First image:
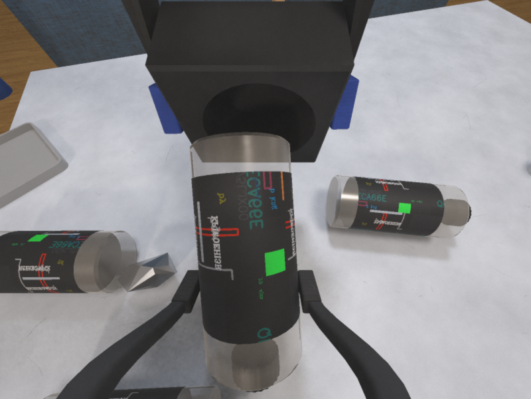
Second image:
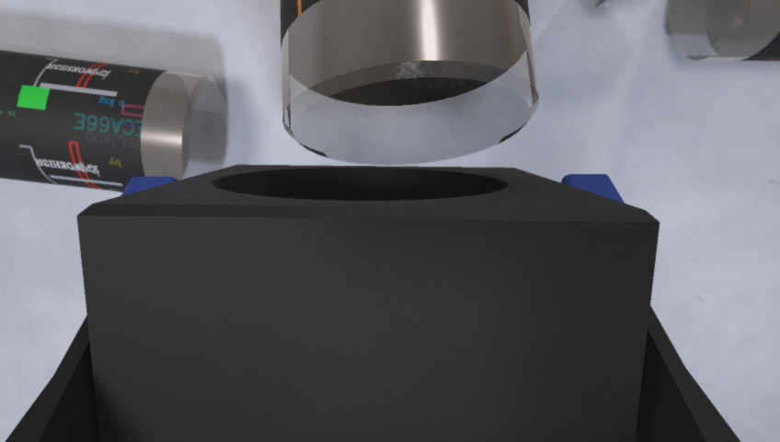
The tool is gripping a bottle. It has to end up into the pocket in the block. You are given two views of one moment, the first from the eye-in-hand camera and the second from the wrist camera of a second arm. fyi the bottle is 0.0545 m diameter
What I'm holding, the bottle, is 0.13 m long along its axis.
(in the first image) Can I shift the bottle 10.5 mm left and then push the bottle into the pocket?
No. That move goes the wrong way. Swing the bottle's back end 6 deg left and 21 deg closer to the camera, pivoting on its leading end. Shift the bottle 10.5 mm right. Then slide it straight in.
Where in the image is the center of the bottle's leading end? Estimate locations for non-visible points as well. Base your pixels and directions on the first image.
(240, 145)
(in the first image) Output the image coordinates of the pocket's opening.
(259, 130)
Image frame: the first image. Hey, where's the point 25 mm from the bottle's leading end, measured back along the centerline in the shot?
(243, 190)
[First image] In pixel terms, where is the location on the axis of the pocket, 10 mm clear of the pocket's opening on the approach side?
(259, 144)
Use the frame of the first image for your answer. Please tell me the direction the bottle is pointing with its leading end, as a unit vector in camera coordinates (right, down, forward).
[-0.07, -1.00, -0.04]
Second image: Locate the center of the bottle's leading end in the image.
(409, 131)
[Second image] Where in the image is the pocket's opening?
(361, 179)
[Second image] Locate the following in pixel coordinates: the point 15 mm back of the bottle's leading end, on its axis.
(405, 67)
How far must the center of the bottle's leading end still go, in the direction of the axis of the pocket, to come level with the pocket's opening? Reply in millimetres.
10.7 mm
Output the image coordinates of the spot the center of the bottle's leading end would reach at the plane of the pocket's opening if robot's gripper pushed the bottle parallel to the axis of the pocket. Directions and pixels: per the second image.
(408, 180)
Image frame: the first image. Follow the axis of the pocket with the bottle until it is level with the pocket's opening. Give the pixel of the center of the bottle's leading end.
(241, 129)
